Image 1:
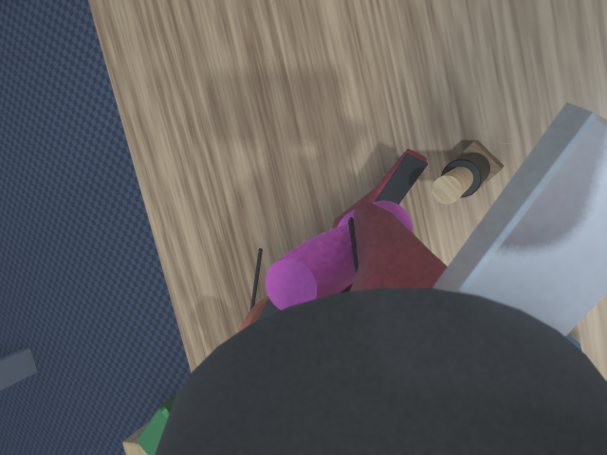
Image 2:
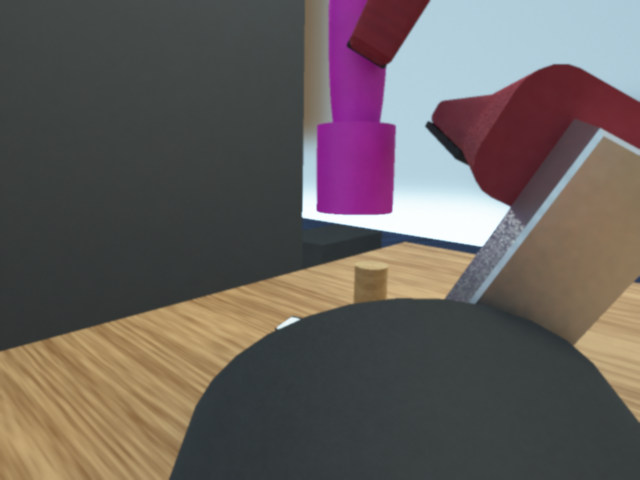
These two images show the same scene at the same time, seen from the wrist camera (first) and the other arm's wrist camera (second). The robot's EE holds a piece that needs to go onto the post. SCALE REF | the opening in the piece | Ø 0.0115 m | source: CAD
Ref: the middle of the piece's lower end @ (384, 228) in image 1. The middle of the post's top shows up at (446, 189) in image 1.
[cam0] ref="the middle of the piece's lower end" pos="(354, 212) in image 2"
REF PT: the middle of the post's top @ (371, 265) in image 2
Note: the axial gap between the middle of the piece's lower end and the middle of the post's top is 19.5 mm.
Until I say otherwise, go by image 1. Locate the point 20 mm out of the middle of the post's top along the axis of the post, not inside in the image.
(436, 198)
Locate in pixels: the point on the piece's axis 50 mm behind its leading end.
(333, 260)
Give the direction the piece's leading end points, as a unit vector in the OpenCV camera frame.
[0.42, -0.16, 0.89]
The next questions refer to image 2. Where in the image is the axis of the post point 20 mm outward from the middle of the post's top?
(374, 202)
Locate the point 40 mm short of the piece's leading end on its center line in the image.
(357, 51)
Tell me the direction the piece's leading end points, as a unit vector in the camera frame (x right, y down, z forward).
[-0.01, 0.99, 0.15]
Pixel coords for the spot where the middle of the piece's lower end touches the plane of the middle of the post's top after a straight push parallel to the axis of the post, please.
(351, 283)
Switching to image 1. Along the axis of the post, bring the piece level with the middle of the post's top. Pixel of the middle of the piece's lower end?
(398, 218)
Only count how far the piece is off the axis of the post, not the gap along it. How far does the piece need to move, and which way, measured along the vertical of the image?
12.3 mm toward the top
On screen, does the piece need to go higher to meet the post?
Yes
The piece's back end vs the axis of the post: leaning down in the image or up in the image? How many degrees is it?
Up, 3°
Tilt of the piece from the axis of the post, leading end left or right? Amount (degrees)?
Left, 1°
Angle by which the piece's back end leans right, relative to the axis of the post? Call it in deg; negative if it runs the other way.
1
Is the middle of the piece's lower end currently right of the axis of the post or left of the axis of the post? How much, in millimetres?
Left, 17.2 mm
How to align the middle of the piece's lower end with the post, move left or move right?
Right
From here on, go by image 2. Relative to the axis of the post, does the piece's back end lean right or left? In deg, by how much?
Left, 1°
